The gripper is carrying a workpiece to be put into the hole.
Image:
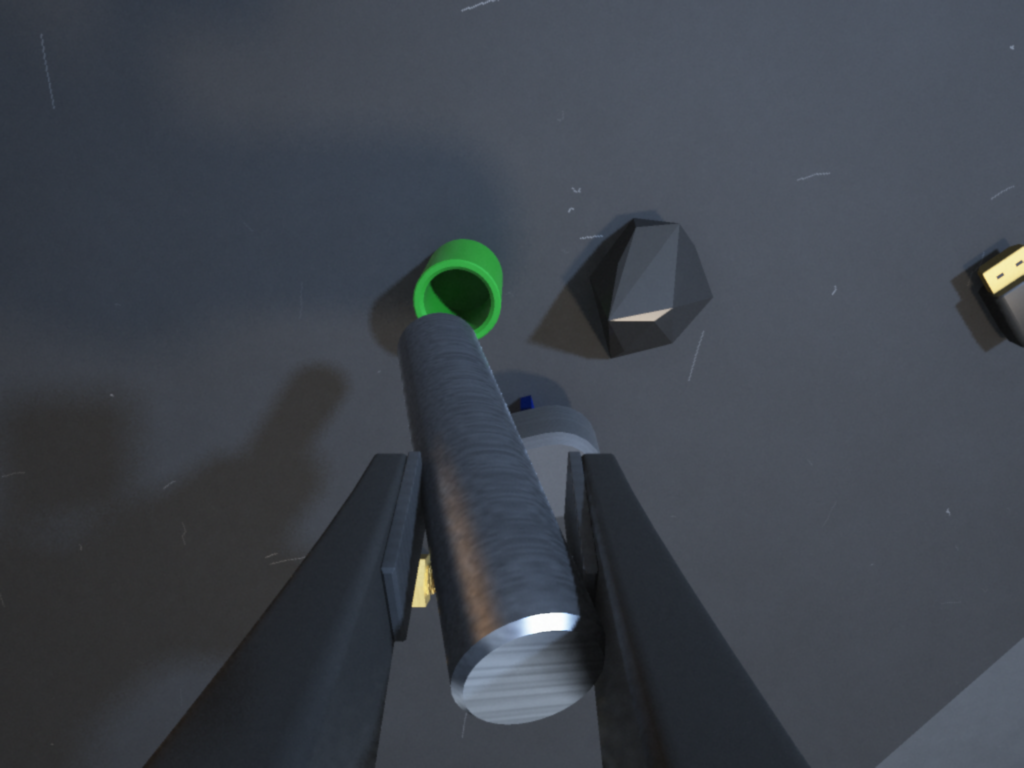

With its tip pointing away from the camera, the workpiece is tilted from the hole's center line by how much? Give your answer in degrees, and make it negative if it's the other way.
0
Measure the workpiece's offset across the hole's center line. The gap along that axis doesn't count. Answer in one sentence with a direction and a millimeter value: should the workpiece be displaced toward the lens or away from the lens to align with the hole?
It should be displaced 2.7 mm away from the lens.
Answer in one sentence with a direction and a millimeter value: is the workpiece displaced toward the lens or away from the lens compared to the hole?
It is displaced 2.7 mm toward the lens.
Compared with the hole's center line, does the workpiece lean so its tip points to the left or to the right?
left
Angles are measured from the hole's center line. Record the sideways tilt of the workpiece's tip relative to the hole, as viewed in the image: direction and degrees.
Left, 15°
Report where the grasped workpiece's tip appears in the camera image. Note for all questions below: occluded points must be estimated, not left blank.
[437, 348]
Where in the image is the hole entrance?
[457, 303]
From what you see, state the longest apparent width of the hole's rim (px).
68
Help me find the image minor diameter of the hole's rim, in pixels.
64
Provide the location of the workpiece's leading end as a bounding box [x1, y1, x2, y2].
[401, 315, 472, 378]
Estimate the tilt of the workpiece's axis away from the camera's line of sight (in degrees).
27
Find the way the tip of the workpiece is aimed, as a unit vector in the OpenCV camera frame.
[-0.24, -0.49, 0.84]
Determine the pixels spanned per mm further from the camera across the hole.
3.3
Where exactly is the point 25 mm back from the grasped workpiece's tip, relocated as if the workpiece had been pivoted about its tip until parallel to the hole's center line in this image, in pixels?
[421, 397]
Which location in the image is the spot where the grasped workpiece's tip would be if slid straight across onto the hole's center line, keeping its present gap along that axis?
[440, 360]
